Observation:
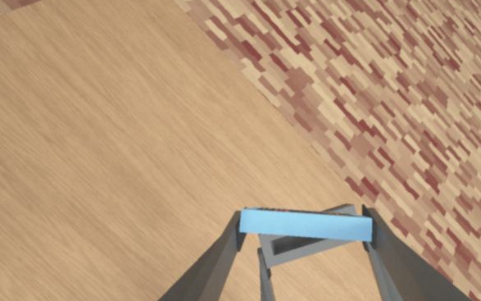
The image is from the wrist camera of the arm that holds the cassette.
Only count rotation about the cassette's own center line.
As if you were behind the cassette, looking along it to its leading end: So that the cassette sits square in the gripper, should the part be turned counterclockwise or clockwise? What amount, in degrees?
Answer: 5° counterclockwise
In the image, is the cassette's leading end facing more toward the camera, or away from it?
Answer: Away
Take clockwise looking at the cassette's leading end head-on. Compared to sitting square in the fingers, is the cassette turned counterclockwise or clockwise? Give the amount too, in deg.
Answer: 5° counterclockwise
